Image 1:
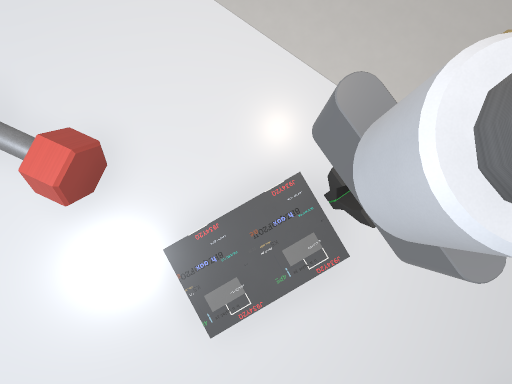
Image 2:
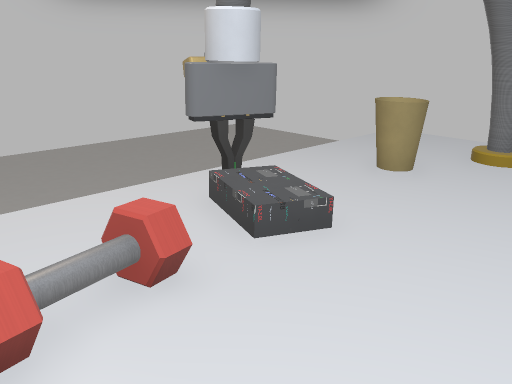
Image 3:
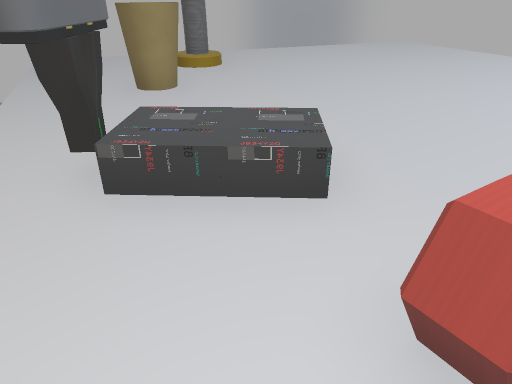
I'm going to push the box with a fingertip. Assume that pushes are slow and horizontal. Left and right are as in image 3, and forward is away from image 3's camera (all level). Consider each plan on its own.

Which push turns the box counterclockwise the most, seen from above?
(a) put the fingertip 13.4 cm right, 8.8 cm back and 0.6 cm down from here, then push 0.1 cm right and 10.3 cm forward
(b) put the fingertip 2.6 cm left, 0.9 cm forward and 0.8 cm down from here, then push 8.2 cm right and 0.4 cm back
(a)

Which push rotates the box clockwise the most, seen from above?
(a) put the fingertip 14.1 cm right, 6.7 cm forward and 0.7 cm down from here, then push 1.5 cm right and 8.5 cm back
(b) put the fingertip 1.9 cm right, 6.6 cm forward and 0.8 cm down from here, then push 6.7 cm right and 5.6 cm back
(a)

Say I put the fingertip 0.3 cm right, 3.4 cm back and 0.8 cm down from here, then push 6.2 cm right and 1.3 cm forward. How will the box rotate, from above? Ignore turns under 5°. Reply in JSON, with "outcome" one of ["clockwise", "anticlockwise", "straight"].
{"outcome": "anticlockwise"}

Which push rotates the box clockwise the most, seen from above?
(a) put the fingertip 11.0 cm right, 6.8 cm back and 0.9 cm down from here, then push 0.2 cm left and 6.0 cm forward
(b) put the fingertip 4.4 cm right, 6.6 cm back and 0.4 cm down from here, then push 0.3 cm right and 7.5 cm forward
(b)

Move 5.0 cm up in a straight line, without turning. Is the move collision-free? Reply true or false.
true

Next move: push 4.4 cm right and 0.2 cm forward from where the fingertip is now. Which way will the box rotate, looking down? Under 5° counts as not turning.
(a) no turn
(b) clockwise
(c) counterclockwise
a
